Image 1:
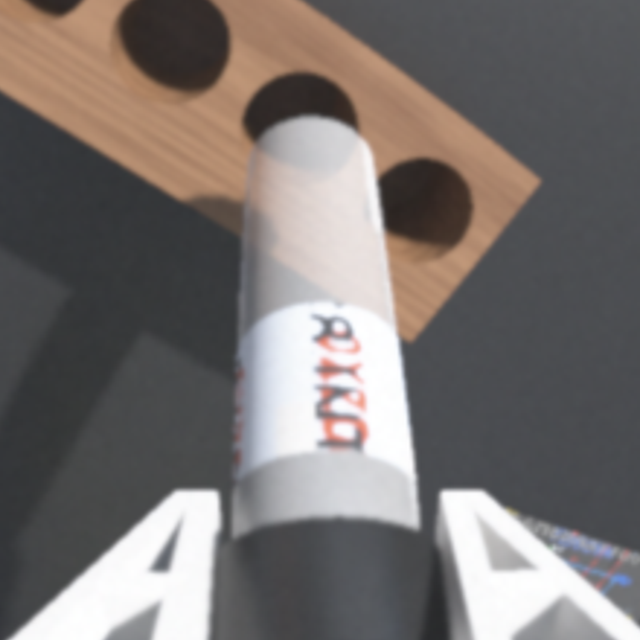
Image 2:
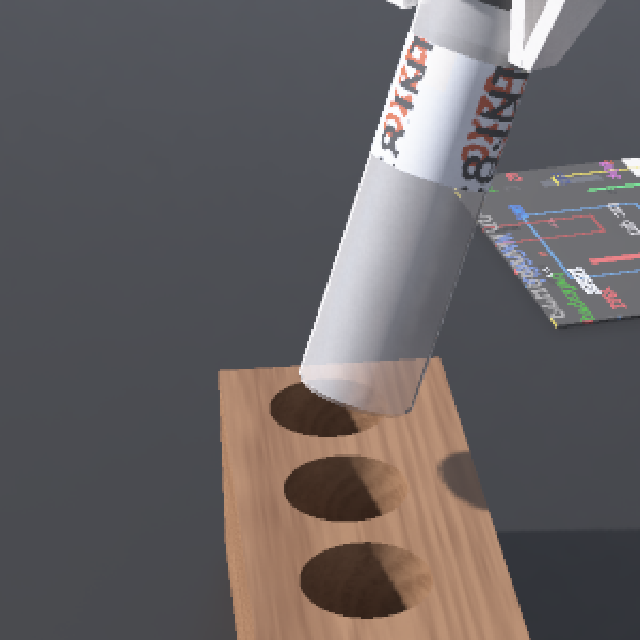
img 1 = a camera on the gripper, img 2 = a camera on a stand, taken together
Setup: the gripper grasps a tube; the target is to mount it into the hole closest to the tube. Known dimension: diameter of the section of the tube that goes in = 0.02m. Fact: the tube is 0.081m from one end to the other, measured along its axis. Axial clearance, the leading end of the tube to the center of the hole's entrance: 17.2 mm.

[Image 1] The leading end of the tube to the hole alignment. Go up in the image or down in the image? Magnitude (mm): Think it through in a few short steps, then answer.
Leading end at (309, 166), hole at (300, 129)
Gap along the axis ≈ 17.2 mm
Pushed straight in, it lands at (301, 141)
Its miss has a component of 11.7 px down in the image
Scale that way ≈ 5.38 px/mm
Offset = 11.7 / 5.38 = 2.2 mm
Answer: Up, 2.2 mm
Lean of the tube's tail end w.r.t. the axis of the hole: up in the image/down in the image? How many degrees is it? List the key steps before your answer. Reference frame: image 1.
Leading end at (309, 166)
50 mm back along its center line: (321, 426)
If it were straight, that would be at (352, 294)
The difference has a component of 146.6 px down in the image
At about 7.99 px/mm, that's 146.6 / 7.99 = 18.3 mm
Its tail end leans asin(18.3 / 50) = 21° that way, so its leading end points up in the image
Answer: Down, 21°
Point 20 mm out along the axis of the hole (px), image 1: (309, 157)
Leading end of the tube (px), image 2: (354, 395)
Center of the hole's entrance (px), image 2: (345, 487)
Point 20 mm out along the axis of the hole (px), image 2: (345, 385)
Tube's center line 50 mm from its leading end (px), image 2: (450, 108)
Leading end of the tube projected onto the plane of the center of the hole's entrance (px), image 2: (354, 482)
